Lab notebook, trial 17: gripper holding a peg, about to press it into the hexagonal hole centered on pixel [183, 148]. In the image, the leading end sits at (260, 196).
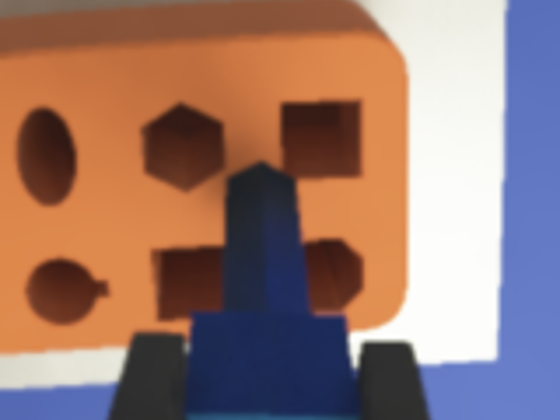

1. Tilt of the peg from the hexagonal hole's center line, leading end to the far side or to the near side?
near side
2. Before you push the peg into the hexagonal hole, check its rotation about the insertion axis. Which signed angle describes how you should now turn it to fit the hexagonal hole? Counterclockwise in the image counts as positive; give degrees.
+4°
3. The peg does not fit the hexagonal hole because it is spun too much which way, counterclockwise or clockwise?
clockwise
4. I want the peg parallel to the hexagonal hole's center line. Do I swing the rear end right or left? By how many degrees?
right, 2°
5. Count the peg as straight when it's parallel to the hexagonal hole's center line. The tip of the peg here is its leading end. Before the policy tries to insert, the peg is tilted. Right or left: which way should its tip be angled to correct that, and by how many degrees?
Left, 2 degrees
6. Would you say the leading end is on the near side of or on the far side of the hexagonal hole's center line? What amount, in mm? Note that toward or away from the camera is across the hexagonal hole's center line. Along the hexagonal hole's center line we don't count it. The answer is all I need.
far side, 9.5 mm
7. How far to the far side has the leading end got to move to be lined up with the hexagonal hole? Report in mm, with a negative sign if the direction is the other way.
-9.5
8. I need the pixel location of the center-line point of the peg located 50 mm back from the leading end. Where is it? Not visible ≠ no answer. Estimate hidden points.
(265, 348)
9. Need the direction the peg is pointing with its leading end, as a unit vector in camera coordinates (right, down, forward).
[-0.04, -0.53, 0.85]
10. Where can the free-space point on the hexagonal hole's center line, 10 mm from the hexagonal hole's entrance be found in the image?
(182, 164)
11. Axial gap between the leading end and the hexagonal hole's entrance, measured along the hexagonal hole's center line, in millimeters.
0.9 mm
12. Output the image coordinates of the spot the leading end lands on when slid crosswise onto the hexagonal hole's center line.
(183, 149)
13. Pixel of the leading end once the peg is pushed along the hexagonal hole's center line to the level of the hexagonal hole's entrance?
(260, 195)
